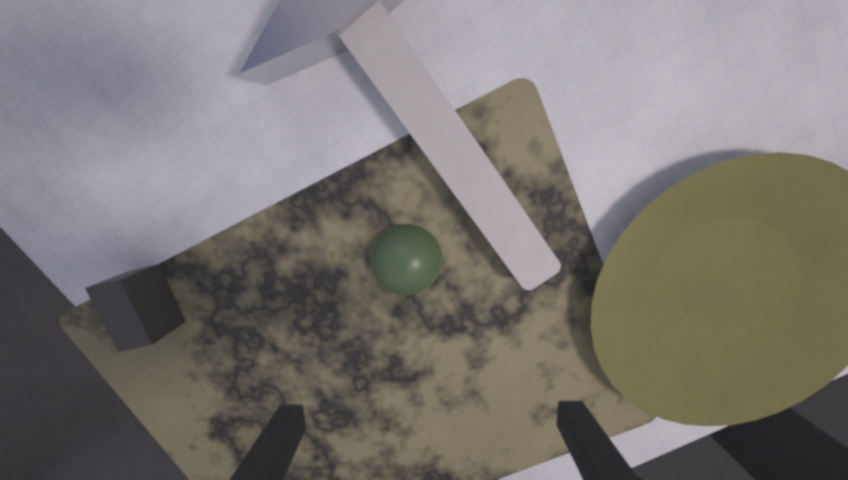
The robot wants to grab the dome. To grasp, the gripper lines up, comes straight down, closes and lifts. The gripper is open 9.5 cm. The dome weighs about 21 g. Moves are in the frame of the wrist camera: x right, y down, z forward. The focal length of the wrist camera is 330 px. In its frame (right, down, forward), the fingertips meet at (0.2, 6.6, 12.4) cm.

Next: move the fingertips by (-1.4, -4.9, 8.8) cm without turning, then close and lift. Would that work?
No

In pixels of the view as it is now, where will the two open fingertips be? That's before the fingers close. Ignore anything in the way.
(331, 268) and (479, 265)

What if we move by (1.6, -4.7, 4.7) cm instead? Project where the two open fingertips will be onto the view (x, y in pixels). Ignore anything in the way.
(368, 277) and (551, 274)

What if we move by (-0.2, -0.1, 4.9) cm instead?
(335, 364) and (516, 361)

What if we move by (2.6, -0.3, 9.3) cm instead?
(395, 336) and (539, 334)

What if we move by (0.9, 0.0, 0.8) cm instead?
(335, 407) and (573, 403)

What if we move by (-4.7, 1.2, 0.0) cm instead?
(182, 448) and (432, 444)

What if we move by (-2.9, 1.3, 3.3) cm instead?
(269, 408) and (468, 405)

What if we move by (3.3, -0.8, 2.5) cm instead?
(397, 369) and (607, 366)
